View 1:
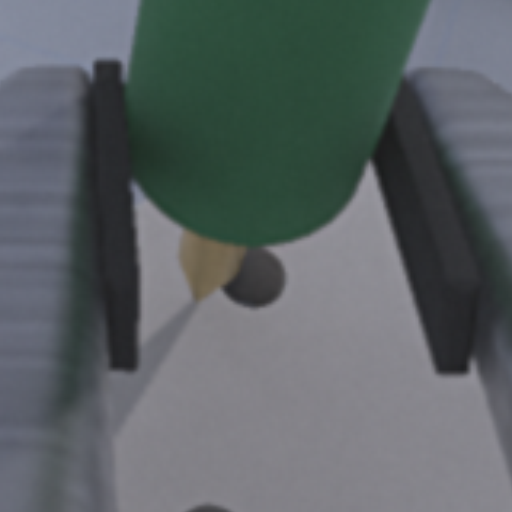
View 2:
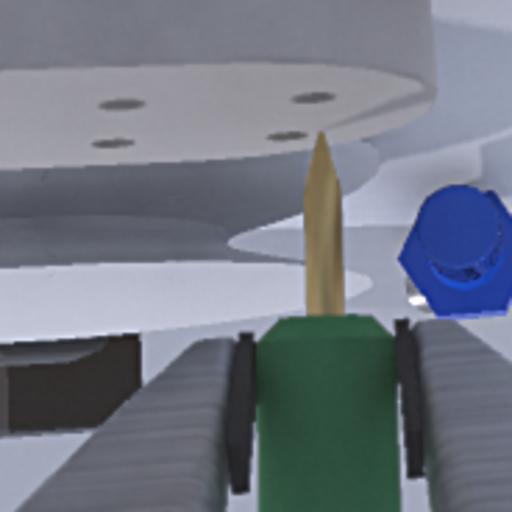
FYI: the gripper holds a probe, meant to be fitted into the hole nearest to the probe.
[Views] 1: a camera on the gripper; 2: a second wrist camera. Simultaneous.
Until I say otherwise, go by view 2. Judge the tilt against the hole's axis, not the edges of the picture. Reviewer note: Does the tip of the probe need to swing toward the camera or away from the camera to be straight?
The tip needs to swing 2° away from the camera.
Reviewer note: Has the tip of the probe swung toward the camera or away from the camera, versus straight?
The tip has swung 2° toward the camera.
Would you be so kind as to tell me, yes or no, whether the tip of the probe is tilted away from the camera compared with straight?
No
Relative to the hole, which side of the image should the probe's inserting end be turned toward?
Left
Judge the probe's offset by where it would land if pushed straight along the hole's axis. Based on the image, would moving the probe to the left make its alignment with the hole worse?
No
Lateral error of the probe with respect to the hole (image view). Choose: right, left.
Right
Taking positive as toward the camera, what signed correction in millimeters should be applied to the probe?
-1.6 mm
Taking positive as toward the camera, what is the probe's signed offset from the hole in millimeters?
+1.6 mm
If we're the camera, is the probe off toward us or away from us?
toward us
